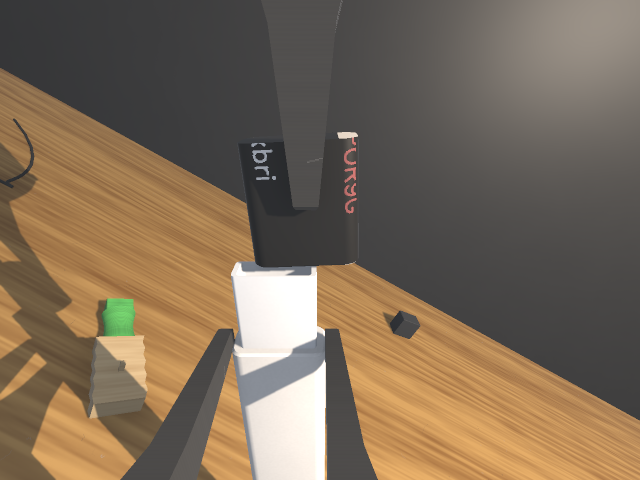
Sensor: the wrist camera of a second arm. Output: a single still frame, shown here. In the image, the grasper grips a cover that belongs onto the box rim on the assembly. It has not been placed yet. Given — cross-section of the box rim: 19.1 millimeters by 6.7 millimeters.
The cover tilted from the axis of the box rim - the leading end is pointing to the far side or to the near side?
near side
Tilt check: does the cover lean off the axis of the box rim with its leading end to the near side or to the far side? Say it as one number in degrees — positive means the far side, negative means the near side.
-3
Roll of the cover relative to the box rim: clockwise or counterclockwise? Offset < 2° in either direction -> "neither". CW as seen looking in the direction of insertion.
neither
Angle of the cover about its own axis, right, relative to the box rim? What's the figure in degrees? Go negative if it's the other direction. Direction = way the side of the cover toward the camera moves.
-1
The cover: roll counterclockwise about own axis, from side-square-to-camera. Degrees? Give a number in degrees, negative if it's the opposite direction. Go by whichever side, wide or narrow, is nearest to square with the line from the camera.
-5
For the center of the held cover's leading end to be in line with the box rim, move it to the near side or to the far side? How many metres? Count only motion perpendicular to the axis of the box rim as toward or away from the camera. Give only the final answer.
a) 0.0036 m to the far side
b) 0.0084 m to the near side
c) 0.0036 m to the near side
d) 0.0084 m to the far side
c
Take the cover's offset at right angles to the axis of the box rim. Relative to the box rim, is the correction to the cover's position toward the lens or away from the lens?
Toward the lens
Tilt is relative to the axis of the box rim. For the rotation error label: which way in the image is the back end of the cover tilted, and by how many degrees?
Left, 3°
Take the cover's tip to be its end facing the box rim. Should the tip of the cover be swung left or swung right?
It should be swung left.
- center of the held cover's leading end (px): [307, 255]
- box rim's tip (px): [274, 268]
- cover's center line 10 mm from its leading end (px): [304, 215]
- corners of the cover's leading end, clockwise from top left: [262, 246], [356, 243], [360, 264], [252, 268]
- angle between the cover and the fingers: 4°
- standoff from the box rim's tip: 0.0011 m
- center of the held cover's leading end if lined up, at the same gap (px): [274, 264]
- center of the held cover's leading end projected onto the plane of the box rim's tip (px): [307, 259]
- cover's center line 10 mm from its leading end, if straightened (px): [306, 216]
